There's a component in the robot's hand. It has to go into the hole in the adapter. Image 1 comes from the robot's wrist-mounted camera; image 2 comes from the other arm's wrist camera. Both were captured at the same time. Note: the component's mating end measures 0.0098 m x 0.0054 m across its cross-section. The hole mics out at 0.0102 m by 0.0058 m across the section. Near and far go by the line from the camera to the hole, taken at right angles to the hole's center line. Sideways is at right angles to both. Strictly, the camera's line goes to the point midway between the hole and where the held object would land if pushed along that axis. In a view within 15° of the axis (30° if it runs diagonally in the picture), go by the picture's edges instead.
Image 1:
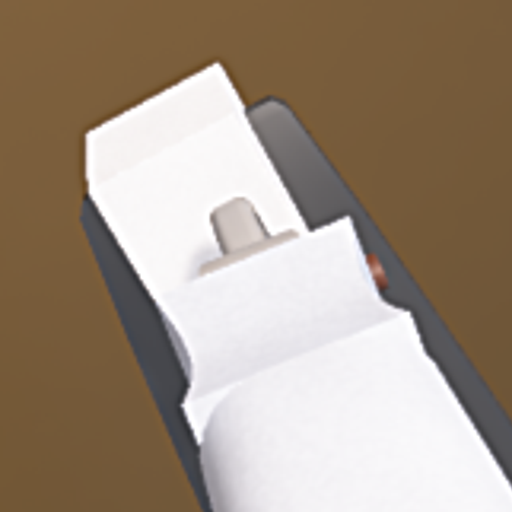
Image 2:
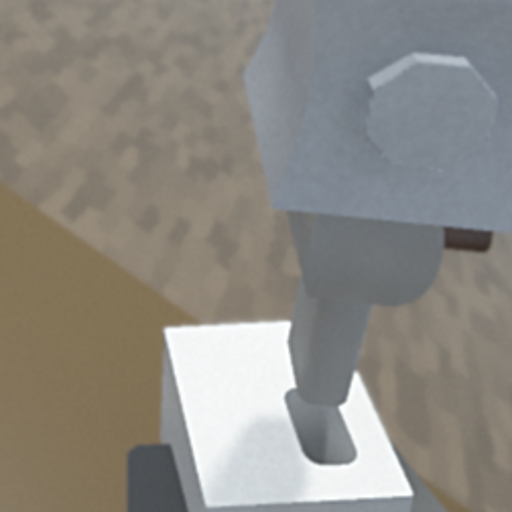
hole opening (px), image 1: (244, 235)

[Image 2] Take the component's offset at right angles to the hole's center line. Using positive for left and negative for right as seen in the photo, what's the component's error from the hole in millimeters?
+1.1 mm

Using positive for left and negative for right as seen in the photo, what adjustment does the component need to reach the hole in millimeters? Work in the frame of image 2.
-1.1 mm
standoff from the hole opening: 4.9 mm
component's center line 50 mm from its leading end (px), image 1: (342, 473)
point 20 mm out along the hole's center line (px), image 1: (265, 315)

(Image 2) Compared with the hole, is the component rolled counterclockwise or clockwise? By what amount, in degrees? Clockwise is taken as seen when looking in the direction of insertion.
clockwise, 8°

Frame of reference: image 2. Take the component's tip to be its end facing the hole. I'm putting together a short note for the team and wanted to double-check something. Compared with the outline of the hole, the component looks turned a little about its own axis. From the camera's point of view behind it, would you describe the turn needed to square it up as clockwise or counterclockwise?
Counterclockwise
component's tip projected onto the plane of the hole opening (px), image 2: (311, 404)

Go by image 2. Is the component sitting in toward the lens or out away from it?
out

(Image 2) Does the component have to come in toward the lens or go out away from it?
in
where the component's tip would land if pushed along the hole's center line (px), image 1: (234, 218)
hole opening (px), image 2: (319, 424)
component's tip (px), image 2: (315, 371)

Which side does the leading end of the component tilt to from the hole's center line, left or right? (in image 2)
left

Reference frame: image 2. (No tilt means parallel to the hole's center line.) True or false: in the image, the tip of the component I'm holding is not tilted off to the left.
False
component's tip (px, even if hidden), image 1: (238, 235)
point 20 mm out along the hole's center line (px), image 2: (339, 278)
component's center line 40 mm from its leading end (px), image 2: (394, 41)
